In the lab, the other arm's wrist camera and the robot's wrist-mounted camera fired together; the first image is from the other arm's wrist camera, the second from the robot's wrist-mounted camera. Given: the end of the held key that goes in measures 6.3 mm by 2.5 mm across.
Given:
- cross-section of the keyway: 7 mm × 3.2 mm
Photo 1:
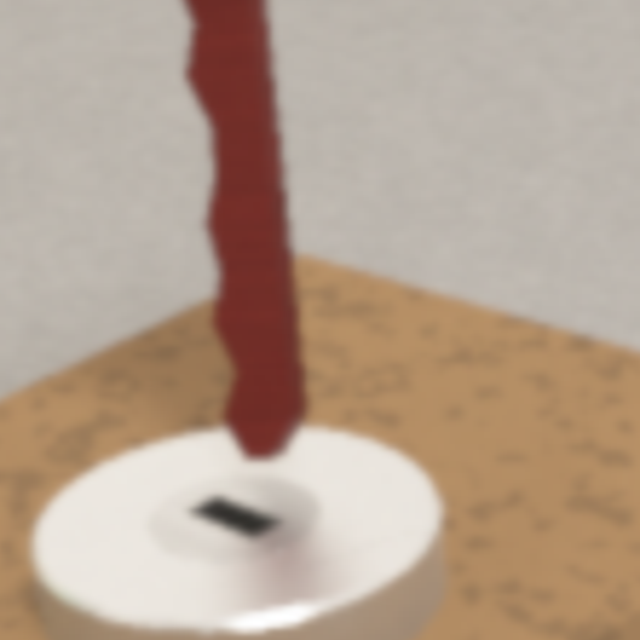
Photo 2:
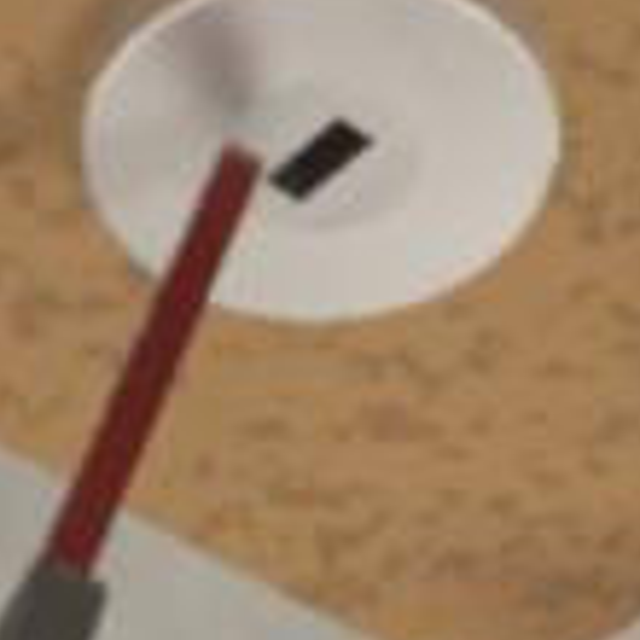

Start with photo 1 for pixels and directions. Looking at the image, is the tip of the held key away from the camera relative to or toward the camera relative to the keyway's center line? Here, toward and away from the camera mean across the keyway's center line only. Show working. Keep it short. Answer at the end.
Photo 1: leading end at (265, 458), keyway at (234, 517)
Photo 2: leading end at (240, 159), keyway at (319, 160)
Let g be the gap along the axis, d the offset away from photo 1's camera, and s the offset to the right in photo 1
s ≈ 2.7 mm
In photo 1 it looks 3.9 mm out along the axis: 0.88 g + 0.47 d = 3.9
In photo 2 it looks -4.7 mm across the axis (right is positive): -1.0 d - 0.09 s = -4.7
Solving: g = 2.1 mm, d = 4.5 mm
So: Away

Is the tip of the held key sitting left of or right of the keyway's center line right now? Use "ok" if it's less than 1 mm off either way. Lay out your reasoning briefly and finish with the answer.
Leading end at (265, 458), keyway at (234, 517)
Gap along the axis ≈ 2.1 mm
Pushed straight in, it lands at (268, 483)
Its miss has a component of 38.0 px right
Scale that way ≈ 14.13 px/mm
Offset = 38.0 / 14.13 = 2.7 mm
So: Right

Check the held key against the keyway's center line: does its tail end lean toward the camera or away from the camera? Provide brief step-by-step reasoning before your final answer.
If it were straight, the held key would be seen about 63° from end-on
It's seen about 80° from end-on
Its tail end leans 80 - 63 = 17° away from the camera, so its leading end points toward the camera
So: Away

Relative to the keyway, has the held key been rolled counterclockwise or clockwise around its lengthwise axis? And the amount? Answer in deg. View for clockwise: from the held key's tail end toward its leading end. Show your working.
Across its leading end, its midline runs from (254, 458) to (277, 457)
Matched to the keyway, that would run from (256, 457) to (274, 458)
So it's rolled about 20° counterclockwise
So: Counterclockwise, 20°
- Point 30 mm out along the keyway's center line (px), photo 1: (185, 111)
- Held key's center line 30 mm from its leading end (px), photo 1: (221, 33)
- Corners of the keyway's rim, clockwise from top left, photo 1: (184, 512), (216, 495), (285, 522), (253, 540)
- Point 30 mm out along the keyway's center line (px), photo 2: (332, 553)
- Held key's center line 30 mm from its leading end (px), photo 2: (69, 550)
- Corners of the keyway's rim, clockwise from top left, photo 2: (261, 179), (338, 114), (377, 140), (300, 204)
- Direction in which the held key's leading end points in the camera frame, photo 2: [0.31, -0.72, 0.62]
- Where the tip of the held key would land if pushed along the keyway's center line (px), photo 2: (240, 135)
